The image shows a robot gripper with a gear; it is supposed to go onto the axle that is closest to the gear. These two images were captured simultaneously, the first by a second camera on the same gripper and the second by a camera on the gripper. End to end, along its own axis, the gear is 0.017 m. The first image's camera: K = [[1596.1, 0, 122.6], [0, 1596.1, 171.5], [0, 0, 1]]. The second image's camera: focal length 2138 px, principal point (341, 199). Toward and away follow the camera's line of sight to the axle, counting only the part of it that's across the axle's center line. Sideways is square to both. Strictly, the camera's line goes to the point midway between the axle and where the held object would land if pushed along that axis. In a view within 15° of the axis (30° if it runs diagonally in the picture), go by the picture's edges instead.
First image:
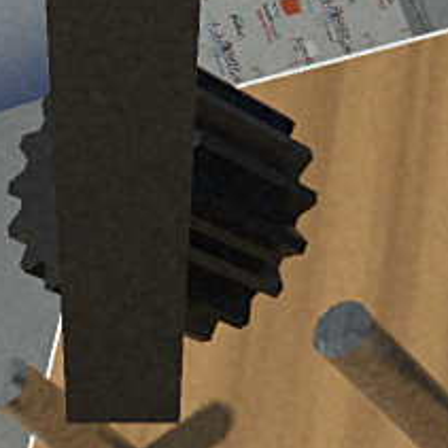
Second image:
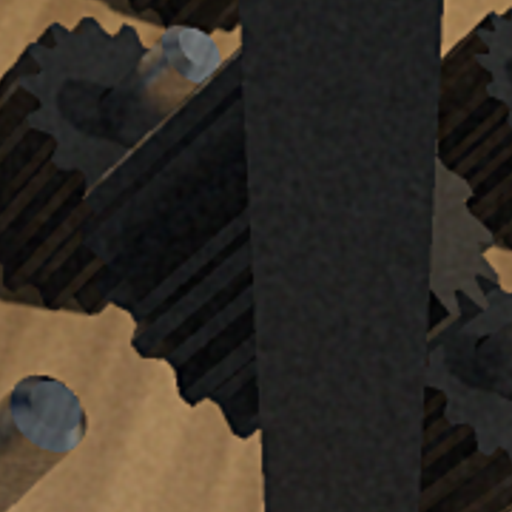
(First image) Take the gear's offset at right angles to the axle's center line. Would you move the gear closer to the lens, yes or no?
Yes
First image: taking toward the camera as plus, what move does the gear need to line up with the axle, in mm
+3 mm
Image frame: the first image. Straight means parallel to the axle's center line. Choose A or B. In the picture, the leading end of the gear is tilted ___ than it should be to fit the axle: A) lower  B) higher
B
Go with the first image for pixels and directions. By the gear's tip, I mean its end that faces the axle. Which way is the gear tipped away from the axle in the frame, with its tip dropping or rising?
rising
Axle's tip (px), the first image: (335, 323)
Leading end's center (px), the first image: (216, 220)
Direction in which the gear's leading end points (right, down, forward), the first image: [0.69, 0.33, 0.64]
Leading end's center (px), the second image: (214, 304)
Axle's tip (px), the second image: (55, 405)
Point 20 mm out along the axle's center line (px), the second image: (187, 278)
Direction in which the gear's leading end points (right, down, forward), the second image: [-0.69, 0.59, 0.42]
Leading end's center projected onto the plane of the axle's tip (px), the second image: (78, 432)
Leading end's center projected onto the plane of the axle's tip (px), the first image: (316, 317)
